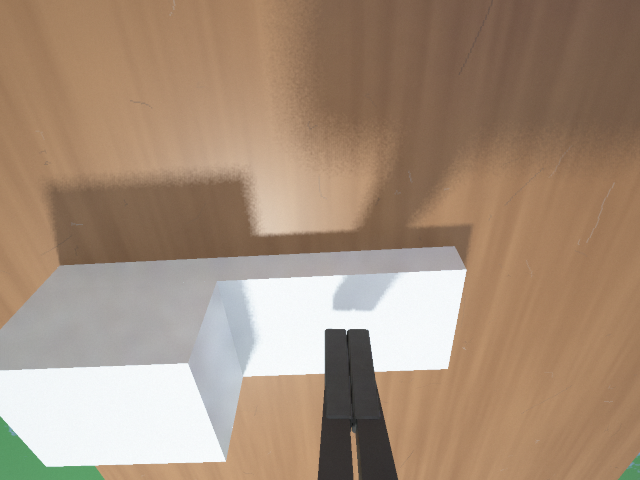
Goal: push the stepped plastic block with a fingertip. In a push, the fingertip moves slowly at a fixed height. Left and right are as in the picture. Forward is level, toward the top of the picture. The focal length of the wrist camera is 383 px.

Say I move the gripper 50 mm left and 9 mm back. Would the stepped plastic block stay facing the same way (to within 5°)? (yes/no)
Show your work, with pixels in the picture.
The push goes from (346, 336) to (201, 354).
In the picture, it goes mostly left.
The center of mass is at (198, 346). Projected to the push's height, it's at (195, 355).
The push's line passes through the center of mass.
Pushing left, through the center of mass, slides it with almost no turn.
Answer: yes

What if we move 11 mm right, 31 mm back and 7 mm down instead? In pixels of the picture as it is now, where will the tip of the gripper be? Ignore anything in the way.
(370, 377)
